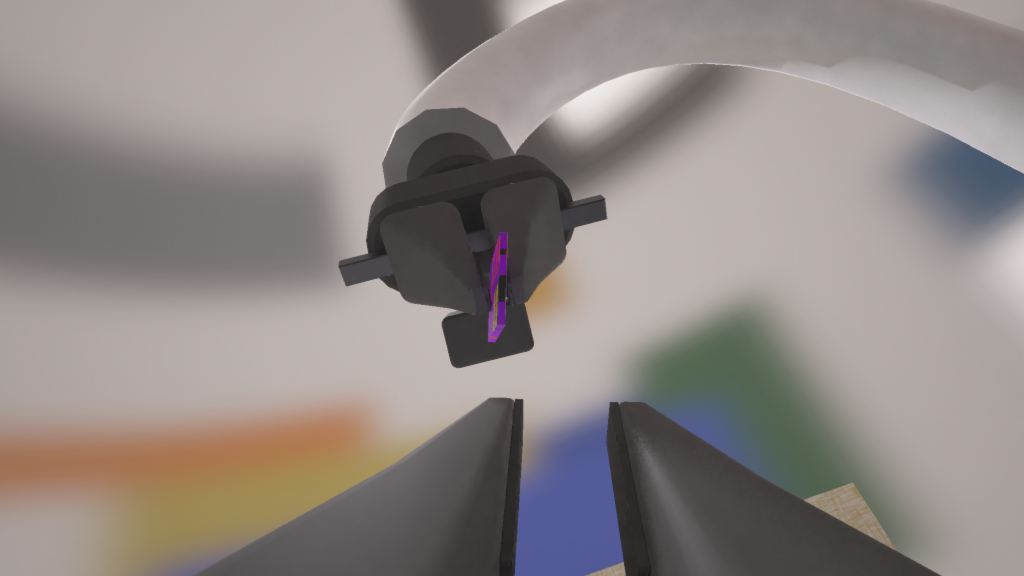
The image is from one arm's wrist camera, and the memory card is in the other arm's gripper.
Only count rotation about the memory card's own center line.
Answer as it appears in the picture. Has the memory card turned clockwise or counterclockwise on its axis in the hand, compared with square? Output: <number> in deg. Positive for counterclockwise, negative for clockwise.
-17
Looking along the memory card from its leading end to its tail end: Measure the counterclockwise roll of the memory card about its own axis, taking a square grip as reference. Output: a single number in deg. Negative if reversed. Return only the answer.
-17
